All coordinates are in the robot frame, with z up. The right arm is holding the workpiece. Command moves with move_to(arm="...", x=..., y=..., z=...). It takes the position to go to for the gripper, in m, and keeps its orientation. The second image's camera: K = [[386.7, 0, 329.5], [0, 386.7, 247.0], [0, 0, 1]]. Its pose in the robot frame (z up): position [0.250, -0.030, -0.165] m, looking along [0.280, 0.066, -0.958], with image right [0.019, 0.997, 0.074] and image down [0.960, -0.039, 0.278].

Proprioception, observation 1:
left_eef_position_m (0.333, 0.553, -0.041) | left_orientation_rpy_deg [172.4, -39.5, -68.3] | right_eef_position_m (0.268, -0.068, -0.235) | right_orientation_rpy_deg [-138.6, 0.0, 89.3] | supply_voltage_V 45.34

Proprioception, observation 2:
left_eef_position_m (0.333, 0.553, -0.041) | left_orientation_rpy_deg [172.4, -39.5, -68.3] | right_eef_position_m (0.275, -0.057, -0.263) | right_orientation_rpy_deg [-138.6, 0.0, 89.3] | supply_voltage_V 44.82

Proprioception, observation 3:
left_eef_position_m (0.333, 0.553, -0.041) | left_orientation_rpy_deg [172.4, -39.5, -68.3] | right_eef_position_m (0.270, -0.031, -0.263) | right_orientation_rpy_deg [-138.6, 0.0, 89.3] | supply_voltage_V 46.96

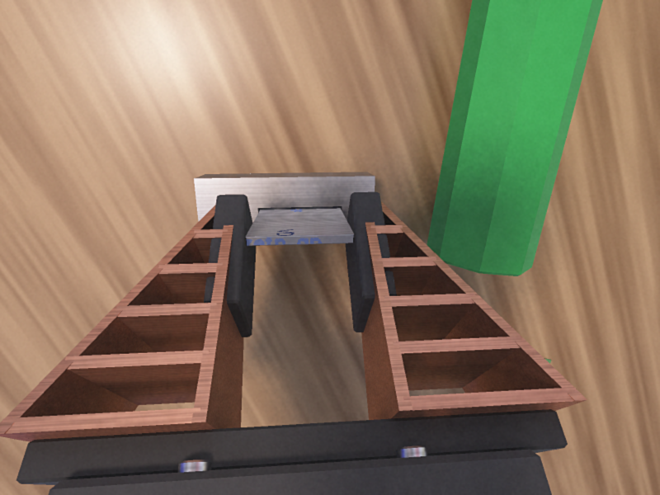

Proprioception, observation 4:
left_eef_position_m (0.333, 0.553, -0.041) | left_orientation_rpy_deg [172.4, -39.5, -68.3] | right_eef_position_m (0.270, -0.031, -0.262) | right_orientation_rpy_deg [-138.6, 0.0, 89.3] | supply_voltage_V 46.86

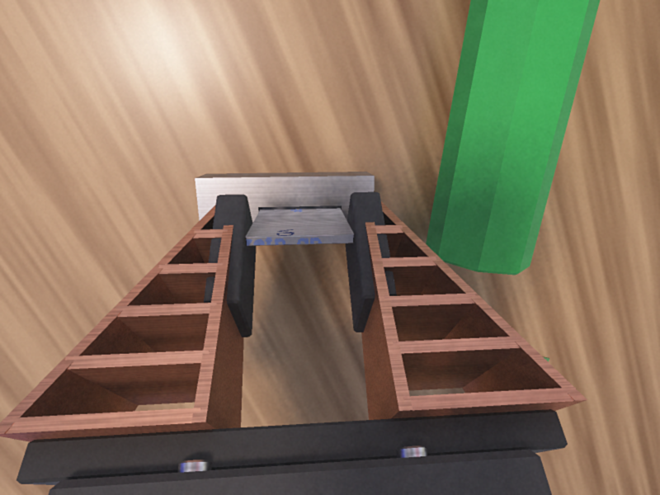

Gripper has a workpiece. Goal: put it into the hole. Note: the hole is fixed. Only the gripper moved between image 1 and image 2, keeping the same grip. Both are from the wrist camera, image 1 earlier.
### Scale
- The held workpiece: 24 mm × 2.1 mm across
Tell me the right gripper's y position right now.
-0.031
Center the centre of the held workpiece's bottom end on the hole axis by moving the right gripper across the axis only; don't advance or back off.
move_to(arm="right", x=0.271, y=-0.031, z=-0.262)
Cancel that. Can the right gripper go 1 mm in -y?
move_to(arm="right", x=0.270, y=-0.032, z=-0.262)
